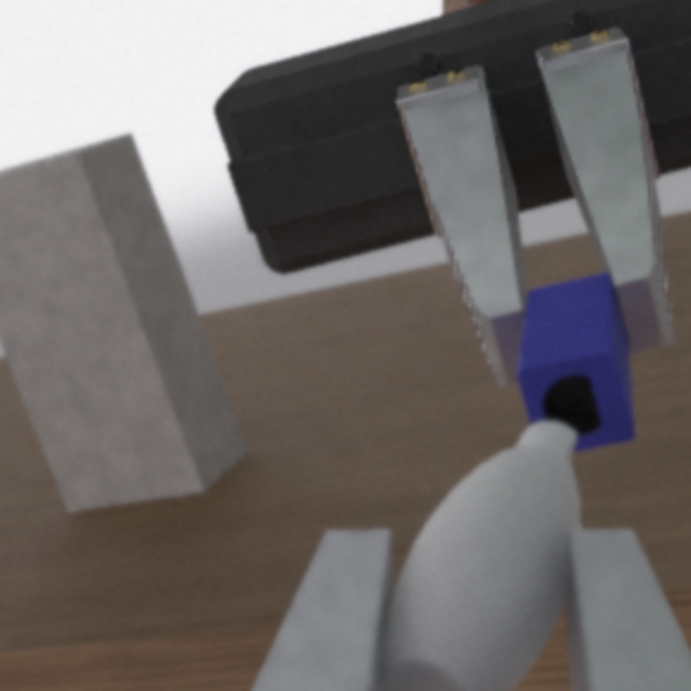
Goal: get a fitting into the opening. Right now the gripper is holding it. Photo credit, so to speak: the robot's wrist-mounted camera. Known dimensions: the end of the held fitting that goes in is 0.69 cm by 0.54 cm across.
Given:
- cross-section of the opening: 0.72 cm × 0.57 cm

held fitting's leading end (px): (553, 450)
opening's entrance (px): (576, 405)
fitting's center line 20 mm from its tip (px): (493, 567)
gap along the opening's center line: 8.8 mm
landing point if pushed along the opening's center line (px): (555, 410)
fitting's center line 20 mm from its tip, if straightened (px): (547, 563)
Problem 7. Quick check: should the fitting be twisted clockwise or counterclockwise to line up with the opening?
counterclockwise
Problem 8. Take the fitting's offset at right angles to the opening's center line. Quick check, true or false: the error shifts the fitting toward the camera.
False
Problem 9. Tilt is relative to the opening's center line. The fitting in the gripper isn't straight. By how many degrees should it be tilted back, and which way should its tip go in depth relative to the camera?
3°, tip away from the camera
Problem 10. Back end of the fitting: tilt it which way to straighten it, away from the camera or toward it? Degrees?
Toward the camera, 3°
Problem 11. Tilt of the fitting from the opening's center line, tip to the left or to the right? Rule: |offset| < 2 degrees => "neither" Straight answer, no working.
right
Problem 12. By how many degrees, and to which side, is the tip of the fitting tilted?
13° to the right
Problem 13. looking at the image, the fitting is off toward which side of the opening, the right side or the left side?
the left side
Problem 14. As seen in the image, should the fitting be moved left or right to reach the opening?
Right
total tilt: 14 degrees
